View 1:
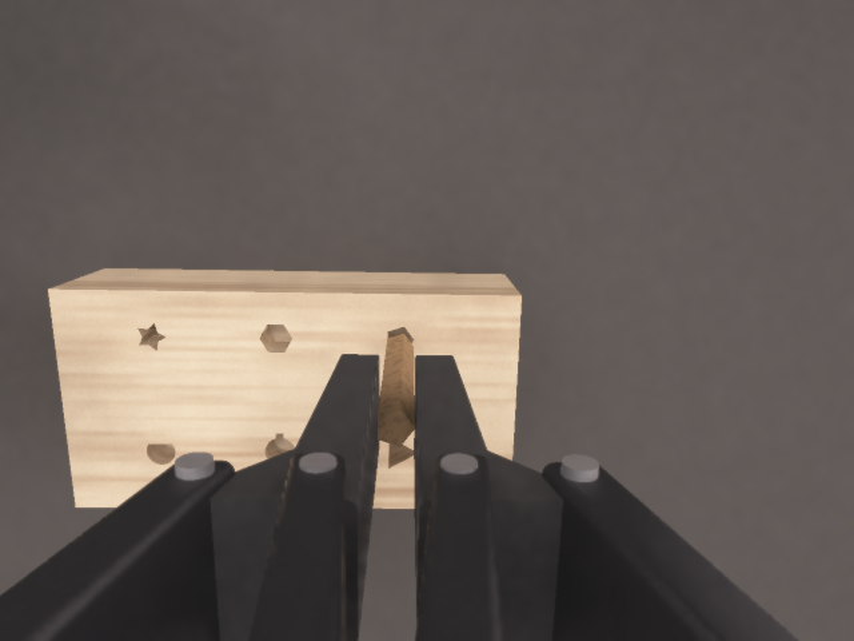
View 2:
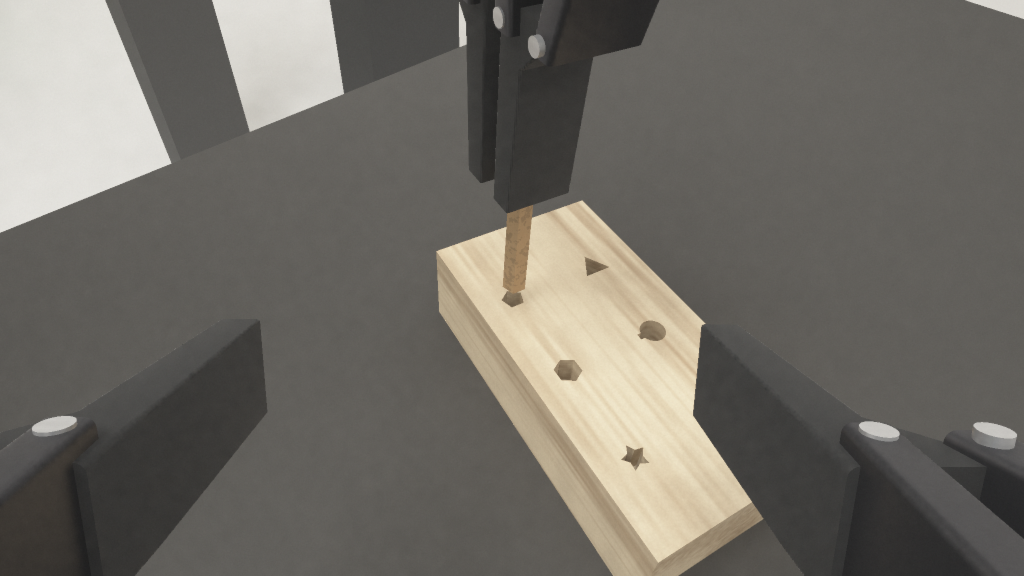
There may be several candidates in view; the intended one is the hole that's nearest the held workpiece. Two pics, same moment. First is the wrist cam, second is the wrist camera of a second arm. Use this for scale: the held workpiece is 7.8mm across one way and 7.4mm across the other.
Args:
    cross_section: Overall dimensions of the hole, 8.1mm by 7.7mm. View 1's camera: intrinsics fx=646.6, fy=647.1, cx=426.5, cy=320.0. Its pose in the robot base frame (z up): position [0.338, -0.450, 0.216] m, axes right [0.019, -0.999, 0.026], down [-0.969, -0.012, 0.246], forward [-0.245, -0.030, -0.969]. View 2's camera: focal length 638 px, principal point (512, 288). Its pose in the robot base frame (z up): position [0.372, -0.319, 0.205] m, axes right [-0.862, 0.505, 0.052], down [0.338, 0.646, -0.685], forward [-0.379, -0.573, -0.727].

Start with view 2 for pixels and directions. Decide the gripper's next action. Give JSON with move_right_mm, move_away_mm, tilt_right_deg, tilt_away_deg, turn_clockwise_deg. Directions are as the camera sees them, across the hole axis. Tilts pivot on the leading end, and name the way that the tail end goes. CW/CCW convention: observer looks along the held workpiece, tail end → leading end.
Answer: {"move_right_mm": 0.0, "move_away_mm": 0.0, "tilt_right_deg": 0, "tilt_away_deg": 0, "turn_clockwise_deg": 0}
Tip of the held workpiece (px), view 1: (399, 346)
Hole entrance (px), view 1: (399, 339)
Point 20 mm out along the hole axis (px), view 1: (398, 361)
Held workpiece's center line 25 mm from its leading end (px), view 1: (397, 376)
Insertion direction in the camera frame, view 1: [-0.03, -0.25, 0.97]
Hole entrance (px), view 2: (512, 298)
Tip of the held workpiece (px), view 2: (514, 285)
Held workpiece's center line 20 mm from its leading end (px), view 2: (517, 243)
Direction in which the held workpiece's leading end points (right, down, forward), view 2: [-0.05, 0.68, 0.73]
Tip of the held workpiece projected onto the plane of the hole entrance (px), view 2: (513, 298)
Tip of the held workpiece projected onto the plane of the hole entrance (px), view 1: (399, 340)
